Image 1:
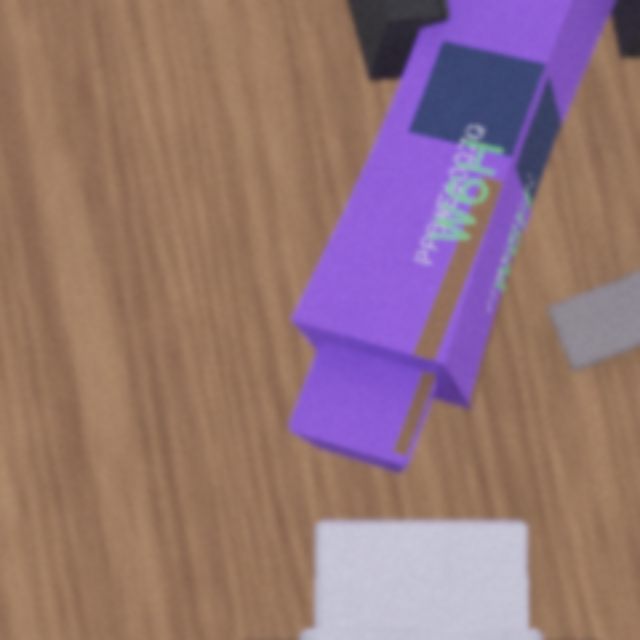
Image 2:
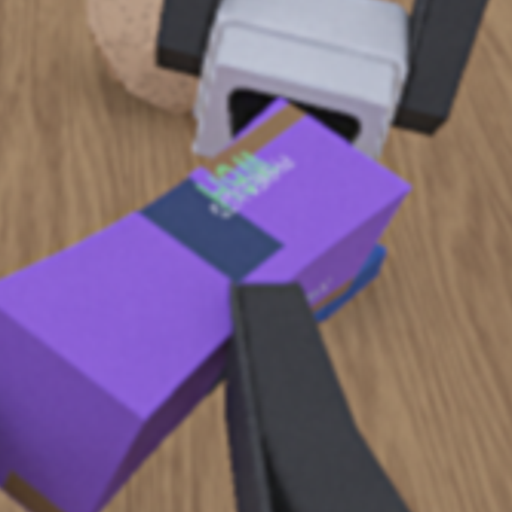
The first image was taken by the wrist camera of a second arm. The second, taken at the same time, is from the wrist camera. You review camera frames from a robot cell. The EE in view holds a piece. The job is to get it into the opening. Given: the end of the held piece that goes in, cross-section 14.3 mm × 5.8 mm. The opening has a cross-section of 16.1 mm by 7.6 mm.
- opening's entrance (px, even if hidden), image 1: (421, 533)
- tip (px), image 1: (351, 454)
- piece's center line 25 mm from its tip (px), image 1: (429, 247)
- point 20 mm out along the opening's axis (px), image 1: (421, 357)
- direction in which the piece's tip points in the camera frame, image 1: [-0.34, 0.93, -0.12]
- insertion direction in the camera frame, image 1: [0.00, 0.99, -0.17]
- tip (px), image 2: (348, 168)
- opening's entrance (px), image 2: (289, 130)
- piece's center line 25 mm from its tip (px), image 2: (259, 237)
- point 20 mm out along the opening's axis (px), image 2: (274, 204)
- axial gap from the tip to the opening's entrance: 9 mm
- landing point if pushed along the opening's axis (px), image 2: (352, 137)
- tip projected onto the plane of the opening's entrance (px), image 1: (351, 531)
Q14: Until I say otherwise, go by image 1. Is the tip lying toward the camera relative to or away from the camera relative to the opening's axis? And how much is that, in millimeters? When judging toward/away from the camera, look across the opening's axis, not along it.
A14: toward, 1 mm
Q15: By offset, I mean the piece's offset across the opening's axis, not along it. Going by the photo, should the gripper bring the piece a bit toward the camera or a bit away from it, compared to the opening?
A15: A bit away from the camera, 1 mm.
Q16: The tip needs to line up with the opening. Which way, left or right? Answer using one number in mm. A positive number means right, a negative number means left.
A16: 8
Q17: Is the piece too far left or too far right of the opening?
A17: left
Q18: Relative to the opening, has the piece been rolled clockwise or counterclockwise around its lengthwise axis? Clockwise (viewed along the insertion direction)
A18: clockwise
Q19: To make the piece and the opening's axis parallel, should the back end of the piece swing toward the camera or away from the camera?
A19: away
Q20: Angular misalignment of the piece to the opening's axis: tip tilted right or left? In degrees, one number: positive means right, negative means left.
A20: -19.9
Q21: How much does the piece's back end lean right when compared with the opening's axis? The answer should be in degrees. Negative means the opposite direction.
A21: 19.9
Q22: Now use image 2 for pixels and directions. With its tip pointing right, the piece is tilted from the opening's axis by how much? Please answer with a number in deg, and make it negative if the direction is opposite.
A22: 19.7
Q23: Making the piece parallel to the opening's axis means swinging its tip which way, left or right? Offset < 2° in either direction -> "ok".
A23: left
